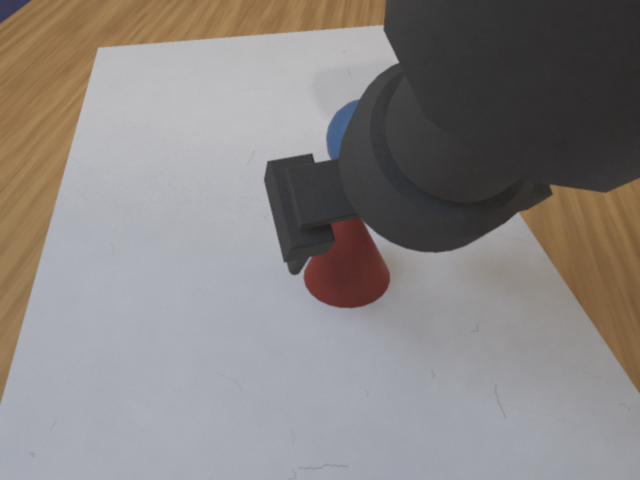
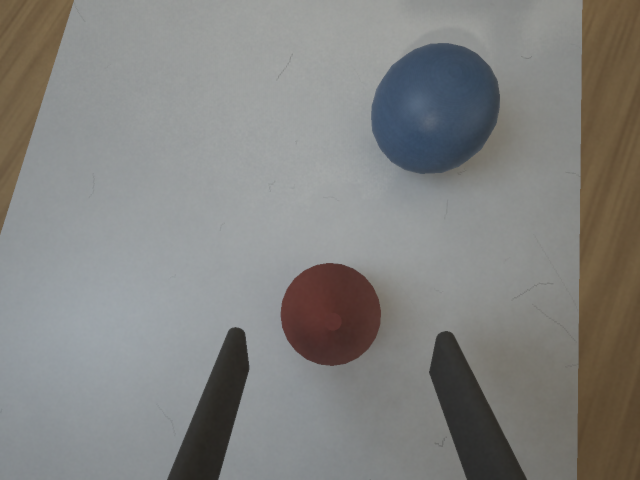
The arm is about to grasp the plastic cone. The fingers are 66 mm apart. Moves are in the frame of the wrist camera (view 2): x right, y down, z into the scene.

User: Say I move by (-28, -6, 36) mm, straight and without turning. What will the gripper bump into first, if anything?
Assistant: The plastic cone

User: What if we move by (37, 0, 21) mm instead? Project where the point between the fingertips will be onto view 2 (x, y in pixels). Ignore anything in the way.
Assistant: (423, 334)

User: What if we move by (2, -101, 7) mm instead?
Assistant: (342, 81)
